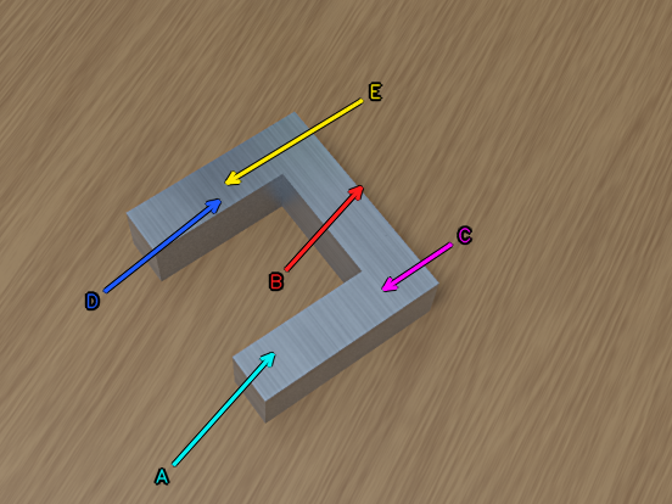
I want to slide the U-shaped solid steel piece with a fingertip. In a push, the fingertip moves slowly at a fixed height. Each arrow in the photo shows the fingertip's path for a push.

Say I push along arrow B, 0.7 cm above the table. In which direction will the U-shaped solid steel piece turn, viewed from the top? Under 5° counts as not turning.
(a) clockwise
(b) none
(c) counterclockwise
b
